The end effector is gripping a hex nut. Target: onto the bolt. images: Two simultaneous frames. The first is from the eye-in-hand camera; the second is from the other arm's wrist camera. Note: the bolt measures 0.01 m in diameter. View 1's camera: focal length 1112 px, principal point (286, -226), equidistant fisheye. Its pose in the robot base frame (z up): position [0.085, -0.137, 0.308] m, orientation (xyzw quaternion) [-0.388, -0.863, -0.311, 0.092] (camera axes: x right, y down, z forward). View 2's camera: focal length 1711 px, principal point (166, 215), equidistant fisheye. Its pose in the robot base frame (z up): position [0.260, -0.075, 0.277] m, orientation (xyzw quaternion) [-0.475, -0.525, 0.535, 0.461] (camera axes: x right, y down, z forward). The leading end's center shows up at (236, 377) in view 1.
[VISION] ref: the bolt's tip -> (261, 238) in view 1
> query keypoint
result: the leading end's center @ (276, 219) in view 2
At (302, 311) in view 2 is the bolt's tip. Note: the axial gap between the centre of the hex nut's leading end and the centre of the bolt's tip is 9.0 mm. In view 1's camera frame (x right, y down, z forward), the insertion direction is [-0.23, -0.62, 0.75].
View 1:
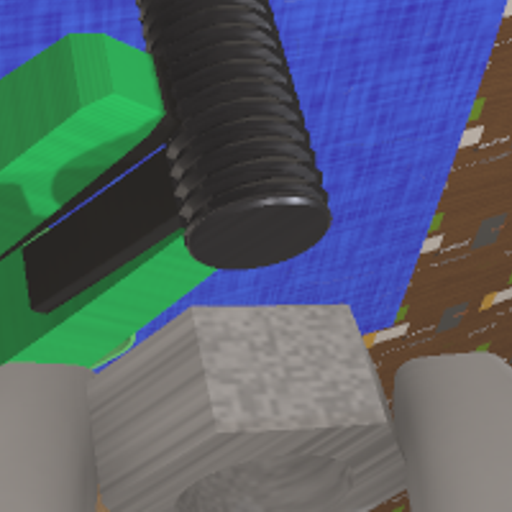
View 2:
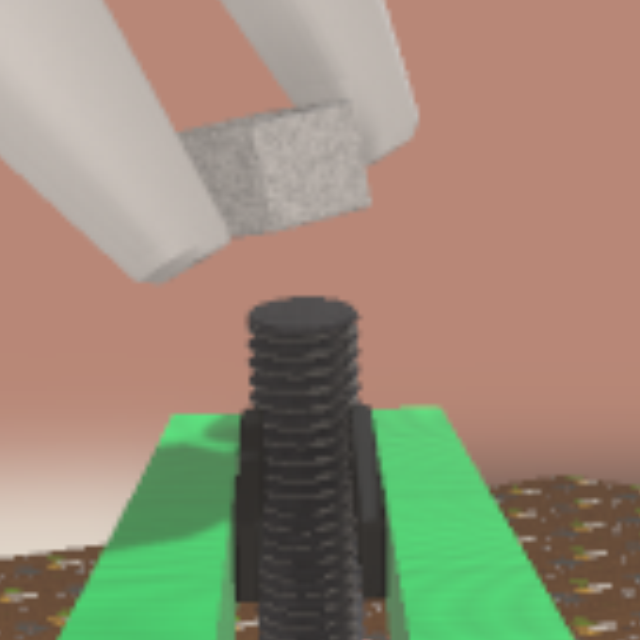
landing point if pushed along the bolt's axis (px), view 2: (279, 322)
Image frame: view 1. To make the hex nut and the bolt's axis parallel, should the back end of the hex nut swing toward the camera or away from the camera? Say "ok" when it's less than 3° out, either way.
away
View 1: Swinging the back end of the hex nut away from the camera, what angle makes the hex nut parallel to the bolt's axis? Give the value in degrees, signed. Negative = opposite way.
+12
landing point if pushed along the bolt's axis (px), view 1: (207, 252)
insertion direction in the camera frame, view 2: [0.05, 0.97, 0.23]
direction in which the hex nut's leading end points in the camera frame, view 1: [-0.21, -0.45, 0.86]
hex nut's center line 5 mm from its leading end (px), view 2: (264, 160)
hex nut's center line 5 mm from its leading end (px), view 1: (253, 446)
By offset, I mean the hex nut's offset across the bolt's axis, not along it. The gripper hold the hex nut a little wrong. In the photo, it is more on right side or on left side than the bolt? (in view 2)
Left side
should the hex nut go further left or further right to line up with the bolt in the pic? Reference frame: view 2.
further right
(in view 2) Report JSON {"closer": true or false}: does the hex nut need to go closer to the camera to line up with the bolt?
{"closer": false}
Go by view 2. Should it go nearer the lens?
No
